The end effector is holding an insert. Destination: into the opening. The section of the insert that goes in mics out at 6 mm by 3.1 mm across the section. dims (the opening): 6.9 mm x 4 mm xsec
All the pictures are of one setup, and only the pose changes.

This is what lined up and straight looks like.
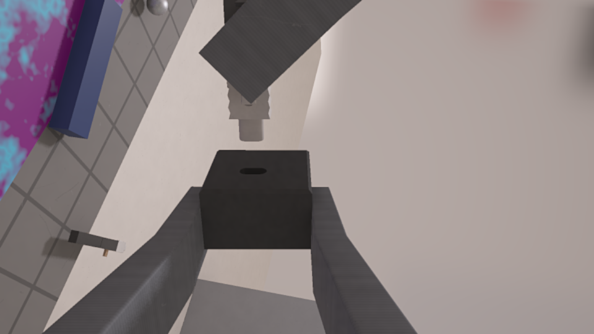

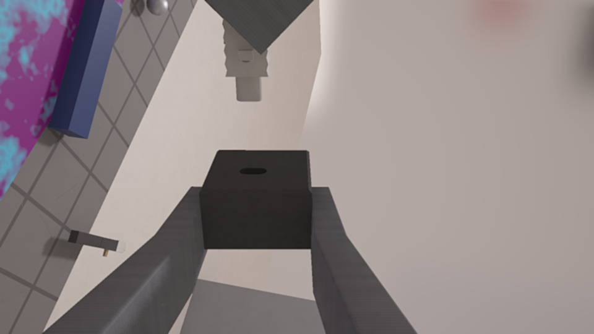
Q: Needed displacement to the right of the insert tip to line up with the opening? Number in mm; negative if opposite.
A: 0
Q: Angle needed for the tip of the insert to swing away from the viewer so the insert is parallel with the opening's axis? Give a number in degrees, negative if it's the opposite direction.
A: 0.0
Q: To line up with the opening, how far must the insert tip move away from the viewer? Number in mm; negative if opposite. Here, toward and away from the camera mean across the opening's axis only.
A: 0
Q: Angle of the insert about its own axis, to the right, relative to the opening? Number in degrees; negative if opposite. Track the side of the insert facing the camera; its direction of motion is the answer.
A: 0.0

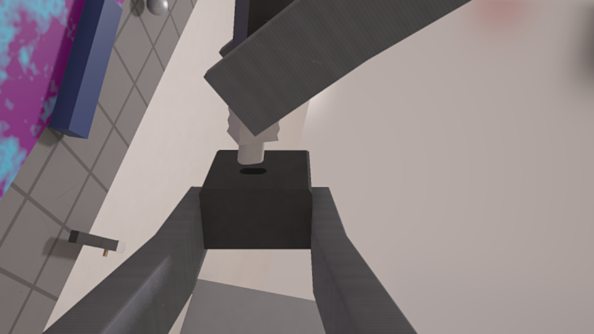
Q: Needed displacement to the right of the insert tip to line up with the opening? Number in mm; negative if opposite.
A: 1
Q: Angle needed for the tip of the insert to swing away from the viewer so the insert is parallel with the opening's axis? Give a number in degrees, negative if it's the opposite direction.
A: -4.8
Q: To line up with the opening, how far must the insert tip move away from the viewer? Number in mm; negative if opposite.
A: 8
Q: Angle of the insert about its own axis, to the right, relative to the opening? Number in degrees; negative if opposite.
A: 27.9
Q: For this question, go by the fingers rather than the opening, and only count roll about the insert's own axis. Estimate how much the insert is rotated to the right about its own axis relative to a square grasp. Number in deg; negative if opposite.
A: 27.9

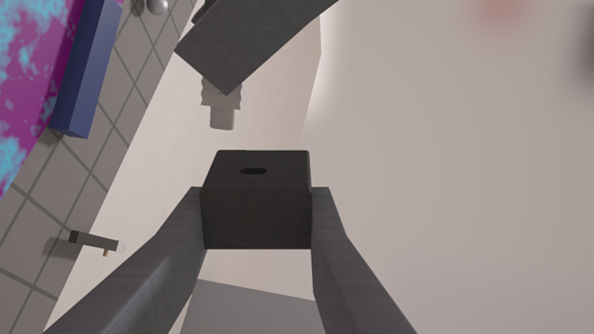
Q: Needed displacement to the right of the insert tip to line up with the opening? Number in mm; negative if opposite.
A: 7
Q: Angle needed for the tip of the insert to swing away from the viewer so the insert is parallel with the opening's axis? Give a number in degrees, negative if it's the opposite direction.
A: -1.1
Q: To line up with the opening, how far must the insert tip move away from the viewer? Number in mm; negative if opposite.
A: -4
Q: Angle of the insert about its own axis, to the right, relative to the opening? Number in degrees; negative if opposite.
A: -1.7
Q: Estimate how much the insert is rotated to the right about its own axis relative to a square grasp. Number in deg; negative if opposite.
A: -1.6
